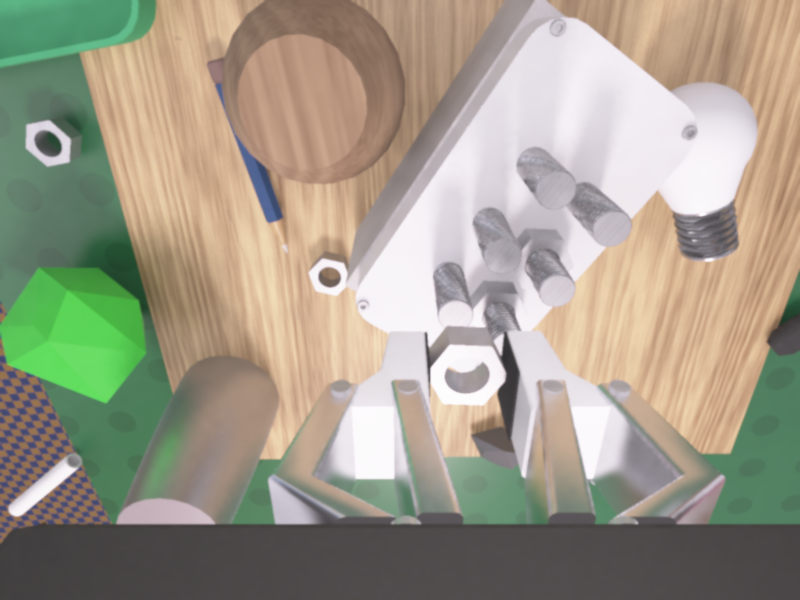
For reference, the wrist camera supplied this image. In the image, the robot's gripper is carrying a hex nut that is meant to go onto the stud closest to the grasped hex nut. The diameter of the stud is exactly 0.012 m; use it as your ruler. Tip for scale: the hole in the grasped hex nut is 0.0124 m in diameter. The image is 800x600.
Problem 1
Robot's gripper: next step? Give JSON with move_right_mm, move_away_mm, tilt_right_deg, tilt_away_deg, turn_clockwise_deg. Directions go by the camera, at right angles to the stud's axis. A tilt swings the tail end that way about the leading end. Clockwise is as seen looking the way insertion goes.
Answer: {"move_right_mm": 0.0, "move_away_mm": 0.2, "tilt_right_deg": 0, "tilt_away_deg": 0, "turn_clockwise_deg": 0}
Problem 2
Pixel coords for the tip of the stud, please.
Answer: [455, 316]
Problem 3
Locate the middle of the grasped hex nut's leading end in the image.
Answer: [462, 354]
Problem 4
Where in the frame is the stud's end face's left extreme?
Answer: [438, 319]
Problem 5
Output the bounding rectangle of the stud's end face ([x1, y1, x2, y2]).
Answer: [437, 300, 473, 331]
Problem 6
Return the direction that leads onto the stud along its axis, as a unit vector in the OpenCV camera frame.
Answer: [0.00, -0.48, 0.88]
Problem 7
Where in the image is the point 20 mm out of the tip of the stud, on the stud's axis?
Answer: [462, 350]
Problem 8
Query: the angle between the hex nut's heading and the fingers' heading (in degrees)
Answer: 0 degrees
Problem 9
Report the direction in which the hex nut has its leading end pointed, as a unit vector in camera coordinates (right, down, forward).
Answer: [0.00, -0.47, 0.88]
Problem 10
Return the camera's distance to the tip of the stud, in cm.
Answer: 17.3 cm
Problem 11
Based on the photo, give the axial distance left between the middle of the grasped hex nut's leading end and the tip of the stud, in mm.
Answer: 22.2 mm
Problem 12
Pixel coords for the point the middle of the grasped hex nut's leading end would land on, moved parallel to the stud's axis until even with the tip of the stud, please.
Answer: [455, 315]
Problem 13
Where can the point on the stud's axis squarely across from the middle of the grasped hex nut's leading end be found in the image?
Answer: [462, 355]
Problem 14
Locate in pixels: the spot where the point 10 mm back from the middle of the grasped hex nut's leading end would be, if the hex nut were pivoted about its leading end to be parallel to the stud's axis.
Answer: [466, 375]
